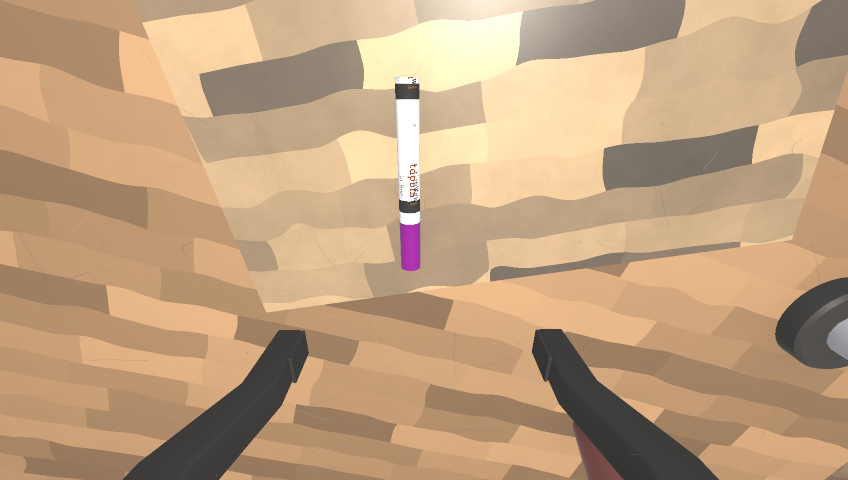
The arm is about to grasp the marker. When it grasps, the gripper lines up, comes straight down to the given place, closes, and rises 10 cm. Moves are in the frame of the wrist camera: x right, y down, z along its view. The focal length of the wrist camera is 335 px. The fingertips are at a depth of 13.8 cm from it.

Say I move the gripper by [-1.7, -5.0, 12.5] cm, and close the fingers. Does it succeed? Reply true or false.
true

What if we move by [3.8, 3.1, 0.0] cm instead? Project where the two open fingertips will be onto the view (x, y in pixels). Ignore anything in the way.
[400, 417] and [625, 415]

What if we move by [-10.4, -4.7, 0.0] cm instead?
[53, 227] and [281, 227]
